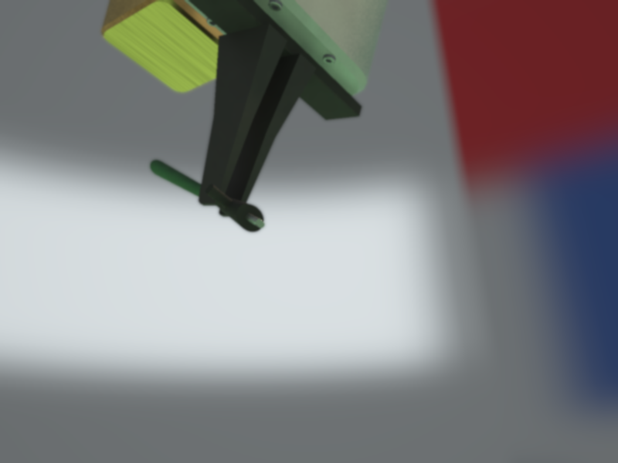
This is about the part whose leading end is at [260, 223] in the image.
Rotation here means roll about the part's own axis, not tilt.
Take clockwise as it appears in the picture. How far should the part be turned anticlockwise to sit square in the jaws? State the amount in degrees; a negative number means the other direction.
6
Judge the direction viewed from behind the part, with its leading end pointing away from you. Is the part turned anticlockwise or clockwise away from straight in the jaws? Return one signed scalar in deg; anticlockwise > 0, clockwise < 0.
6
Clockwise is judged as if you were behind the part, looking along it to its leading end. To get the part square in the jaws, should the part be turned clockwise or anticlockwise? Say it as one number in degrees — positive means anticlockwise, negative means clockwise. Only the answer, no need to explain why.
-6
